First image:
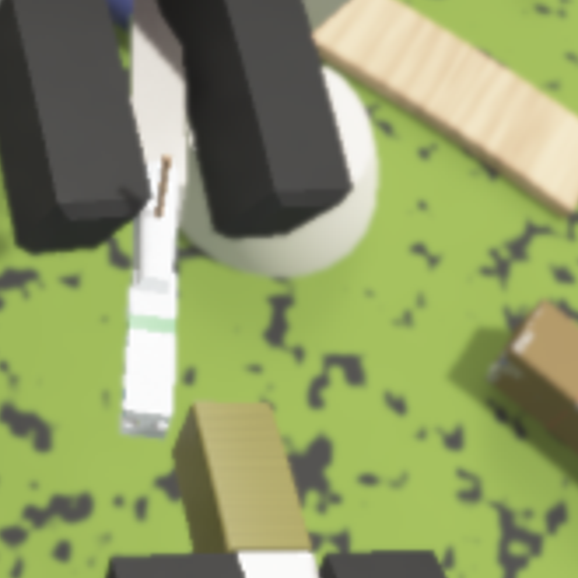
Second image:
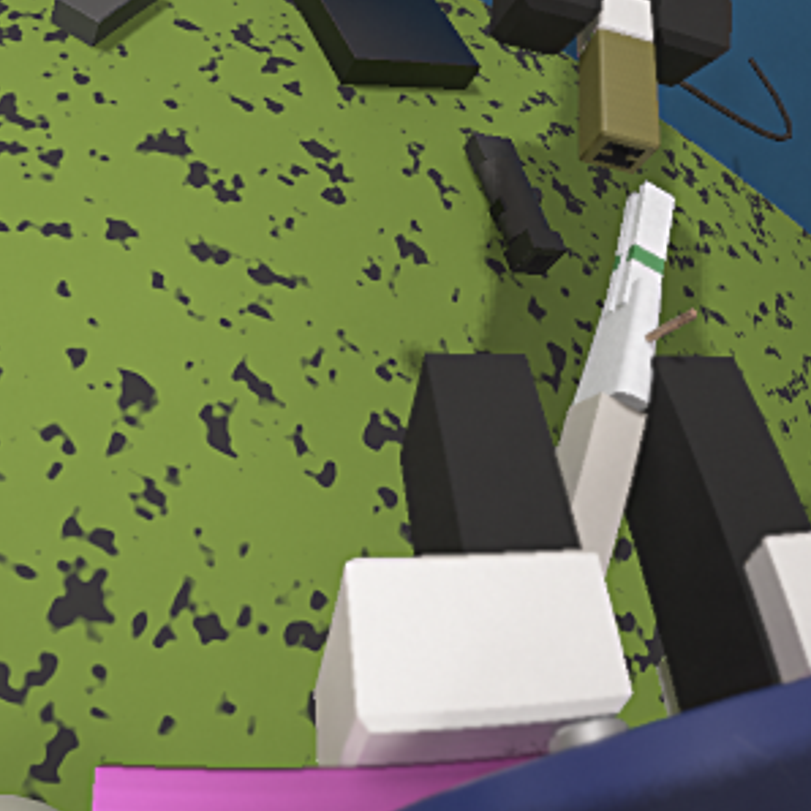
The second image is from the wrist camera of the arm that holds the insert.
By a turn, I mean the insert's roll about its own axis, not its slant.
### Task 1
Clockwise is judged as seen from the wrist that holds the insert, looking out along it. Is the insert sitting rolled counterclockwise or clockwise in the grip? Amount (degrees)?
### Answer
clockwise, 9 deg

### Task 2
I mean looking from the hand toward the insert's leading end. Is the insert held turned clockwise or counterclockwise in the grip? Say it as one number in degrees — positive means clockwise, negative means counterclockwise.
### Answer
9
